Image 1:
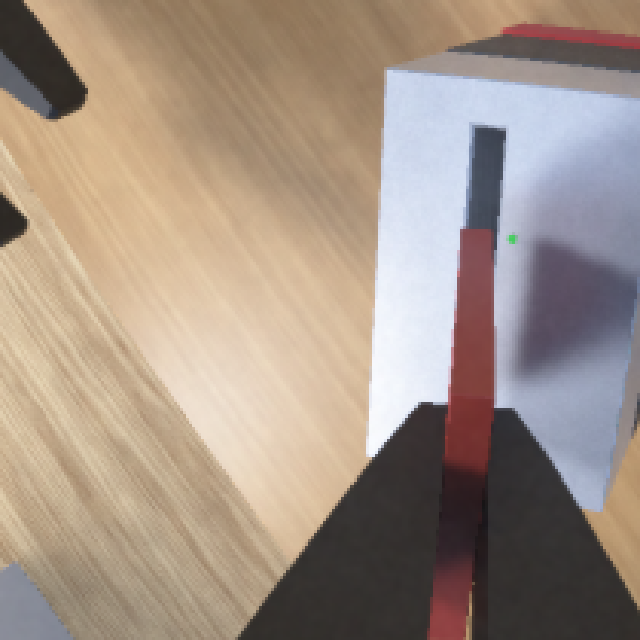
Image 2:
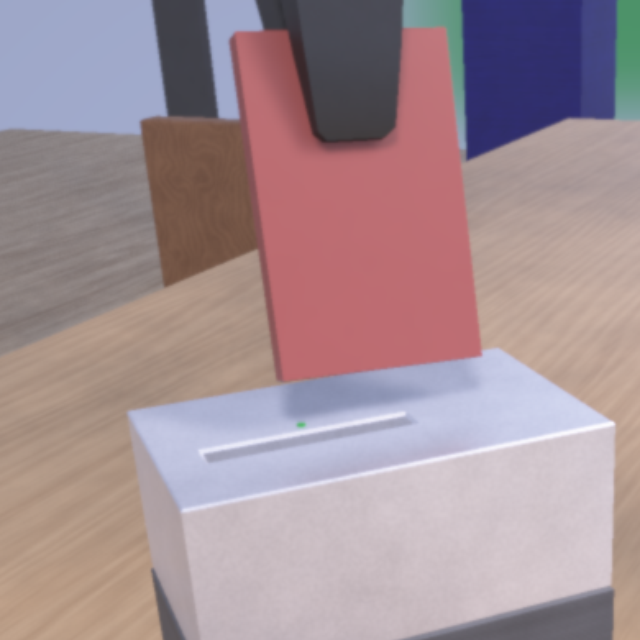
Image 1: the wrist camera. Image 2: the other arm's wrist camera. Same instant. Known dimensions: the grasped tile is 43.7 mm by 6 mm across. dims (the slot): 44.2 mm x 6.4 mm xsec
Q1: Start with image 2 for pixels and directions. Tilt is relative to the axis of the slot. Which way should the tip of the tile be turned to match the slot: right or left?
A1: Left
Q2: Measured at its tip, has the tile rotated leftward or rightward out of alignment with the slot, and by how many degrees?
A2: Rightward, 3°
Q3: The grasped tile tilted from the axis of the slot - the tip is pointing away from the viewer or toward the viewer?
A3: Toward
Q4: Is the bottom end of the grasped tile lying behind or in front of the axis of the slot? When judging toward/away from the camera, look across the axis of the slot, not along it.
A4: Behind
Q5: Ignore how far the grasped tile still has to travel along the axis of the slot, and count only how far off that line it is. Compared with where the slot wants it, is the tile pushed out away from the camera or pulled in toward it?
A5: Pushed out
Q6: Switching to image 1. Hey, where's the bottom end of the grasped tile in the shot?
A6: [468, 330]
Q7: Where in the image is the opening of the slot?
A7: [481, 233]
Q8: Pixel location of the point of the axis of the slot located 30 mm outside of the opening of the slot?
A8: [432, 276]
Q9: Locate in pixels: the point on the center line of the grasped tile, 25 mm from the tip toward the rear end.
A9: [465, 389]
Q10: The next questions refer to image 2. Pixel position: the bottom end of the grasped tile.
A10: [381, 369]
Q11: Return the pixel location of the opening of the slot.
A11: [310, 436]
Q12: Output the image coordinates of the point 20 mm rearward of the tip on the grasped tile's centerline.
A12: [369, 272]
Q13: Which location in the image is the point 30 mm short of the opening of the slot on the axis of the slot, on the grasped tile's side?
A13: [297, 294]
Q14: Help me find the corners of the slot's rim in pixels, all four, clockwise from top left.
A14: [201, 450], [404, 412], [415, 422], [208, 461]
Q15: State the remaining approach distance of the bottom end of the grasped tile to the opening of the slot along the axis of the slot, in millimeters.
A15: 11.1 mm
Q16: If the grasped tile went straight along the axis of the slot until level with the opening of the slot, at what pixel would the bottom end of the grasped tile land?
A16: [384, 418]
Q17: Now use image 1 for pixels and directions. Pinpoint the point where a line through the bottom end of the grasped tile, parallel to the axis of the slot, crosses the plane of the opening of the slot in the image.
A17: [484, 312]
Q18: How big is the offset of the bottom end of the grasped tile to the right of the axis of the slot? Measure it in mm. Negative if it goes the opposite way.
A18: +1.4
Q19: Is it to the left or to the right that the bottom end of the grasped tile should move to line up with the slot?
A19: Left
